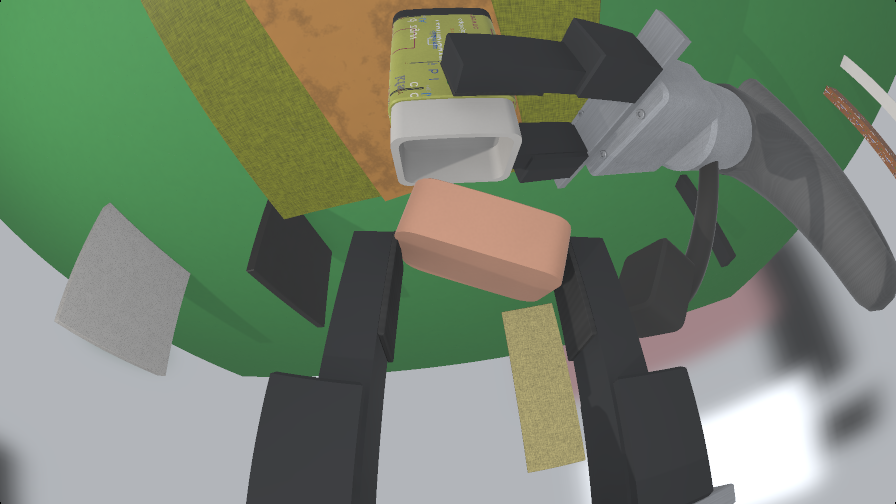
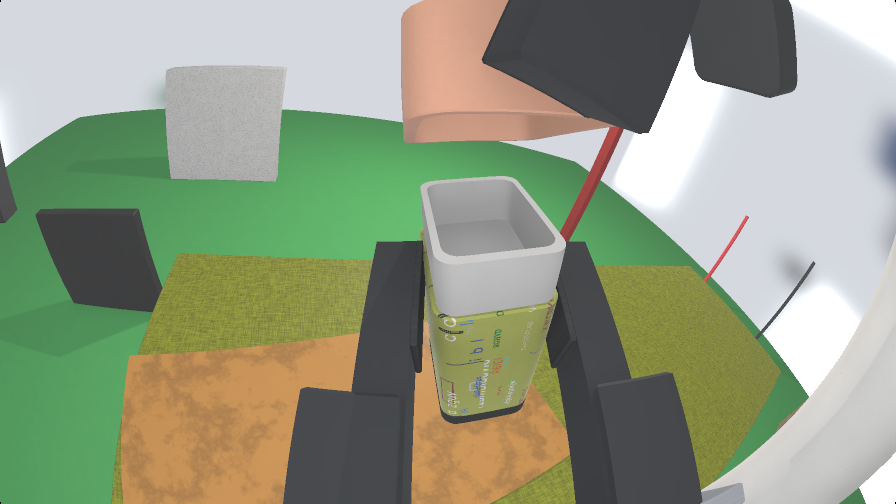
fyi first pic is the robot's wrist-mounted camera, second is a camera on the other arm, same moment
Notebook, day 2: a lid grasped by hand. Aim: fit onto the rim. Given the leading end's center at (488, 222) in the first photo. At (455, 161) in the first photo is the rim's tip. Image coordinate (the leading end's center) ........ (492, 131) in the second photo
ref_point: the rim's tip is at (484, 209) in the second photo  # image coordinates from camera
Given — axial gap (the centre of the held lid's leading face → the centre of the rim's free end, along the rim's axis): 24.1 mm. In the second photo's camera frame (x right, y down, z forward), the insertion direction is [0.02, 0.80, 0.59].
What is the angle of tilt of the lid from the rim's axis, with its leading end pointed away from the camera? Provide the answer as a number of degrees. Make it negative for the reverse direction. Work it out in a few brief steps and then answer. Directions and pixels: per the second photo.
If it were straight, the lid would be seen about 75° from end-on
It's seen about 96° from end-on
Its back end leans 96 - 75 = 21° farther from the camera, so its leading end points closer to the camera
Answer: -21
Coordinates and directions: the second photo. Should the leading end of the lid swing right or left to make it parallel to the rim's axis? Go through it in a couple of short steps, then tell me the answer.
Leading end at (492, 131)
10 mm back along its center line: (490, 86)
If it were straight, that would be at (494, 85)
The difference has a component of 3.7 px left
At about 4.79 px/mm, that's 3.7 / 4.79 = 0.8 mm
Its back end leans asin(0.8 / 10) = 5° that way, so its leading end points right
Answer: left
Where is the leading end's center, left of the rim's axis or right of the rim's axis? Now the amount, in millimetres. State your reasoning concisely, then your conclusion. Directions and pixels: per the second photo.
Leading end at (492, 131), rim at (484, 209)
Gap along the axis ≈ 24.1 mm
Pushed straight on, it lands at (488, 226)
Its miss has a component of 5.5 px right
Scale that way ≈ 3.85 px/mm
Offset = 5.5 / 3.85 = 1.4 mm
Answer: 1.4 mm right
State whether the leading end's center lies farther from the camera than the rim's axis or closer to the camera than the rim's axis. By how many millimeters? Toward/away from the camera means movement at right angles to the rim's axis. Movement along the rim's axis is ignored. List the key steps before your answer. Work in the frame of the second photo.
The second photo: leading end at (492, 131), rim at (484, 209)
The first photo: leading end at (488, 222), rim at (455, 161)
Let g be the gap along the axis, d the offset away from the second photo's camera, and s the offset to the right in the second photo
s ≈ 1.4 mm
In the second photo it looks 16.9 mm out along the axis: 0.88 g + 0.48 d = 16.9
In the first photo it looks 8.6 mm across the axis (right is positive): -0.93 d + 0.37 s = 8.6
Solving: g = 23.9 mm, d = -8.7 mm
Answer: 8.7 mm closer
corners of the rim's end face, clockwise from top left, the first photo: (388, 138), (525, 133), (507, 181), (399, 186)
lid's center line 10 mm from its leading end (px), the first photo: (480, 249)
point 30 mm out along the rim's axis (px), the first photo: (463, 240)
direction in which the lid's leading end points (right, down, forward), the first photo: [0.29, -0.90, 0.32]
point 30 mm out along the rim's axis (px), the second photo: (487, 98)
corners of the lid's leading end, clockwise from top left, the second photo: (405, 113), (640, 123), (529, 141), (403, 144)
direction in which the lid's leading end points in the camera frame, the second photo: [0.05, 0.96, 0.26]
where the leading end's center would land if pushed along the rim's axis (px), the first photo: (479, 162)
